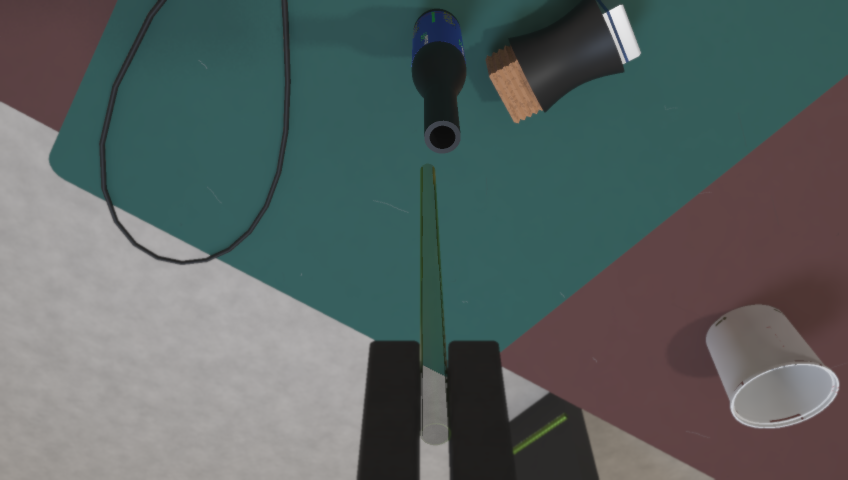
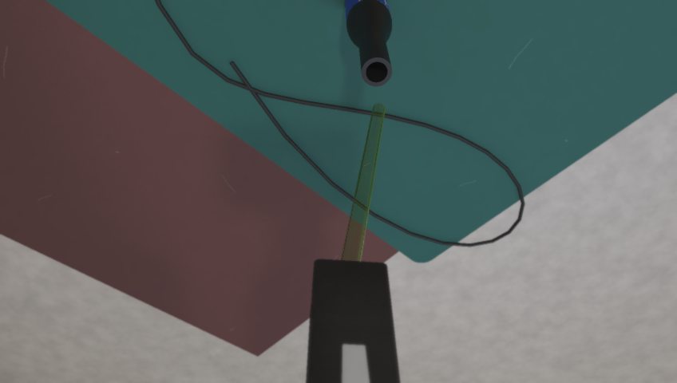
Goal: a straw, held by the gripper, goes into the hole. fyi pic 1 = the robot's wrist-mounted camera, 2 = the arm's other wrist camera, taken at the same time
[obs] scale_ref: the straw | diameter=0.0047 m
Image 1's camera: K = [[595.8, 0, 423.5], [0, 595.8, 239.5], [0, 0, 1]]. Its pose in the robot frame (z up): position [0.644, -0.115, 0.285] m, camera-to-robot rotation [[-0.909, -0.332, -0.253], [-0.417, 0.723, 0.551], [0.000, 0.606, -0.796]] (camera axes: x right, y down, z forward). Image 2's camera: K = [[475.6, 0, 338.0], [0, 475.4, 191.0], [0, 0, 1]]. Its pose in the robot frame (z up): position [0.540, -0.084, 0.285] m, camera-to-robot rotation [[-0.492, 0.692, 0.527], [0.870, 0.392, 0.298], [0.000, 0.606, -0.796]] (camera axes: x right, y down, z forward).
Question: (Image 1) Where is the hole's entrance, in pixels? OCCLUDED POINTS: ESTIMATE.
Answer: [442, 137]
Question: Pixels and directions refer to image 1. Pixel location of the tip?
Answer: [427, 170]
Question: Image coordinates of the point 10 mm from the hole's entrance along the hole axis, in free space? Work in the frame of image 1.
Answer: [443, 152]
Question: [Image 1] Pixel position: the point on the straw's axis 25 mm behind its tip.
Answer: [428, 205]
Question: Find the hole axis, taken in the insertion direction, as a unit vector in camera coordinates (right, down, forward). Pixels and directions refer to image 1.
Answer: [0.00, -0.61, 0.80]
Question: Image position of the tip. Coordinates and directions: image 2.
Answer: [379, 108]
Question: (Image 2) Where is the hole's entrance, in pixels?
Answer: [376, 72]
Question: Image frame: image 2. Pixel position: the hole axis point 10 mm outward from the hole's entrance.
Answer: [378, 82]
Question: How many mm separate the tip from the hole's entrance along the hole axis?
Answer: 21.5 mm
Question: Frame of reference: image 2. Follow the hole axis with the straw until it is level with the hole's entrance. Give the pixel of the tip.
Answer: [375, 84]
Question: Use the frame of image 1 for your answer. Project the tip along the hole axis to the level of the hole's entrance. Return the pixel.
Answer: [427, 137]
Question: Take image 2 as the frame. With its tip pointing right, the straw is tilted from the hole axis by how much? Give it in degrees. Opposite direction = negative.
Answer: +8
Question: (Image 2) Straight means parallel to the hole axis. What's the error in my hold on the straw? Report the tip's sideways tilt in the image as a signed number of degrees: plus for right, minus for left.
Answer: 8°
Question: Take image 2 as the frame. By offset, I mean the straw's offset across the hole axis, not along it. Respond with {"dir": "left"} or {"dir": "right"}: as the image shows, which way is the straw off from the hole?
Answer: {"dir": "left"}
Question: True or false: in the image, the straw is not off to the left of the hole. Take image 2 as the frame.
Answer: False
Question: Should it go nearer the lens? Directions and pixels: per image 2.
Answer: Yes
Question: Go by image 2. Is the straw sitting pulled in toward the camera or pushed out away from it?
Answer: Pushed out away from the camera, 4.9 mm.
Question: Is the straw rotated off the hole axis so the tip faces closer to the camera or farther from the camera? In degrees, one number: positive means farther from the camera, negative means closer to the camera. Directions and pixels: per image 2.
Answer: +3
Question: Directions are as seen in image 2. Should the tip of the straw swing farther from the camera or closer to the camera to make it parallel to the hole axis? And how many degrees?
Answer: 3° closer
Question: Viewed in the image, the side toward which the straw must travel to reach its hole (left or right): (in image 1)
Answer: Right
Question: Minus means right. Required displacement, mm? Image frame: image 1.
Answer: -5.0 mm
